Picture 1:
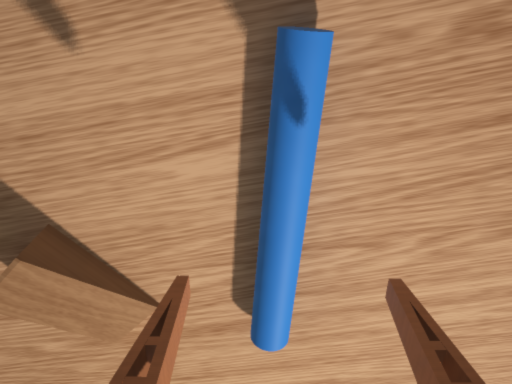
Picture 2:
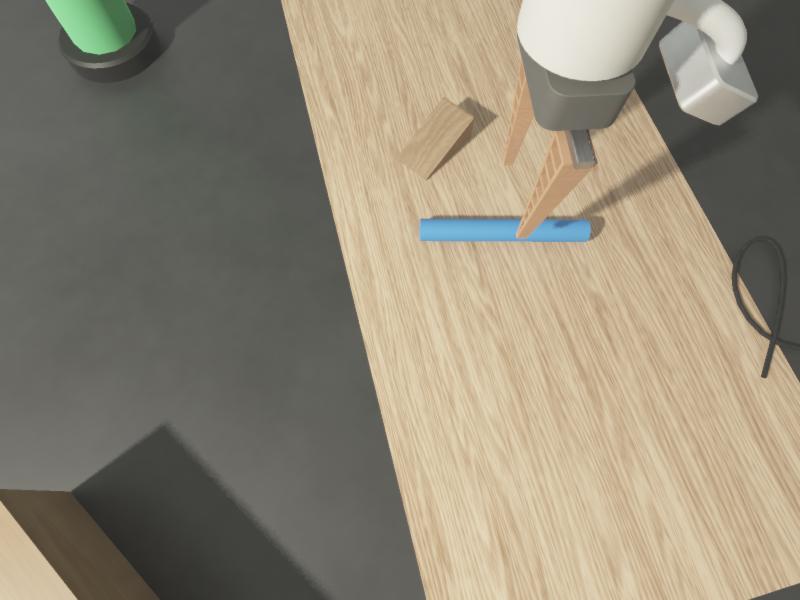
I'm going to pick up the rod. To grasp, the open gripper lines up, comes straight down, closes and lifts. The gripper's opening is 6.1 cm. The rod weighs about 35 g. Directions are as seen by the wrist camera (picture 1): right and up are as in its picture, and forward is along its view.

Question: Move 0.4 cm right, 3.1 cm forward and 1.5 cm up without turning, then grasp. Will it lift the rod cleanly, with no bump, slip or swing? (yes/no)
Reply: no
